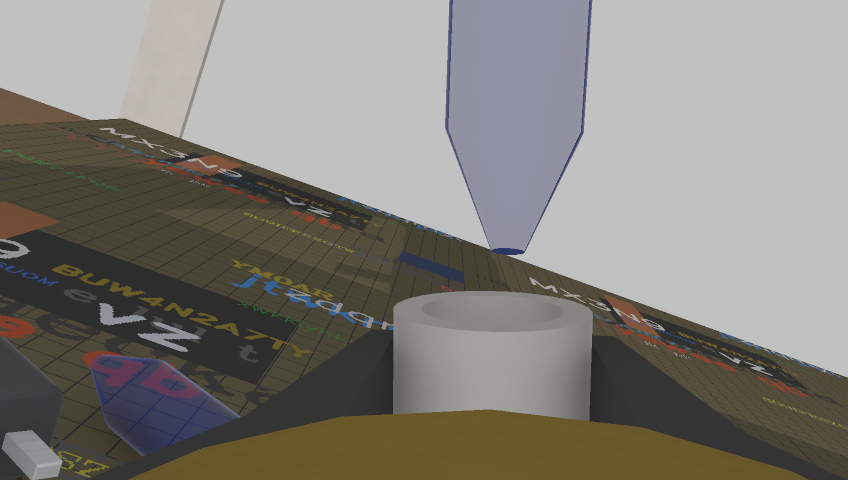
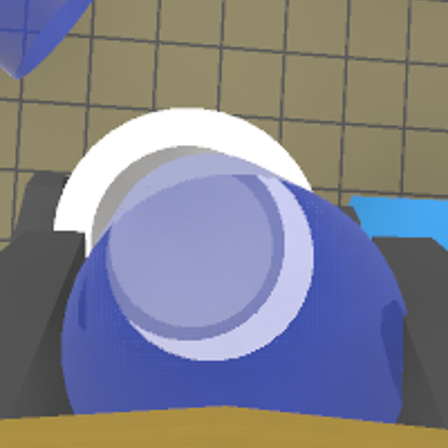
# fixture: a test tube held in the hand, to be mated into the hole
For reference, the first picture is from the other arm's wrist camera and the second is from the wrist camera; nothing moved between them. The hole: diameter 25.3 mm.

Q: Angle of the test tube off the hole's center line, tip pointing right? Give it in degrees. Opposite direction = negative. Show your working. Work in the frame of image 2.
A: Tip at (206, 245)
50 mm back along its center line: (215, 276)
If it were straight, that would be at (206, 241)
The difference has a component of 9.2 px right
At about 10.09 px/mm, that's 9.2 / 10.09 = 0.9 mm
Its rear end leans asin(0.9 / 50) = 1° that way, so its tip points left
Final answer: -1

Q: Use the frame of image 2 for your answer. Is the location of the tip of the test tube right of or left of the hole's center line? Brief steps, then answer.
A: Tip at (206, 245), hole at (187, 242)
Gap along the axis ≈ 10.4 mm
Pushed straight in, it lands at (206, 245)
Its miss has a component of 19.3 px right
Scale that way ≈ 7.71 px/mm
Offset = 19.3 / 7.71 = 2.5 mm
Final answer: right

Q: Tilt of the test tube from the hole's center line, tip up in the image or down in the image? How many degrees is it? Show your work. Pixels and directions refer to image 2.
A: Tip at (206, 245)
50 mm back along its center line: (215, 276)
If it were straight, that would be at (206, 241)
The difference has a component of 35.1 px down in the image
At about 10.15 px/mm, that's 35.1 / 10.15 = 3.5 mm
Its rear end leans asin(3.5 / 50) = 4° that way, so its tip points up in the image
Final answer: up, 4°
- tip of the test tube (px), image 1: (507, 251)
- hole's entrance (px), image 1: (492, 309)
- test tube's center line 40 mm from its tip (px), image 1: (519, 16)
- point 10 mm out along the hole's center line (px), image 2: (186, 241)
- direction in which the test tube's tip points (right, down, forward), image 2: [0.04, 0.05, 1.00]
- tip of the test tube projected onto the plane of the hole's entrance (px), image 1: (506, 309)
